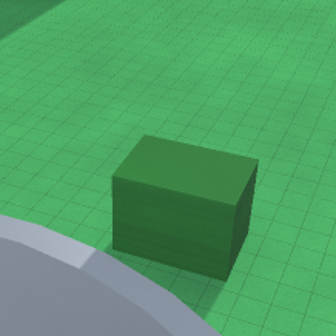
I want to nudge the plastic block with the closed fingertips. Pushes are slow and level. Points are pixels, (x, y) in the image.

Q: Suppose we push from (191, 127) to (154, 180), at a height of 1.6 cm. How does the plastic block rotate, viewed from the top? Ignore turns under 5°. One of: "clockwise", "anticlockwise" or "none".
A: anticlockwise
